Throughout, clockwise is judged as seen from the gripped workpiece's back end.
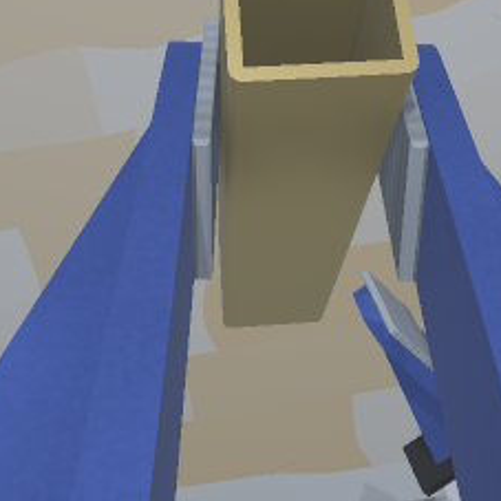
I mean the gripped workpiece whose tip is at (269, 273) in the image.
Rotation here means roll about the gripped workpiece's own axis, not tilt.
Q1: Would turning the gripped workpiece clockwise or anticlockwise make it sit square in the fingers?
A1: clockwise
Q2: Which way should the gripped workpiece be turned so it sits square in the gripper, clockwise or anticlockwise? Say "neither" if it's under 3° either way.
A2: clockwise
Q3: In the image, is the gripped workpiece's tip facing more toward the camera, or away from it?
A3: away
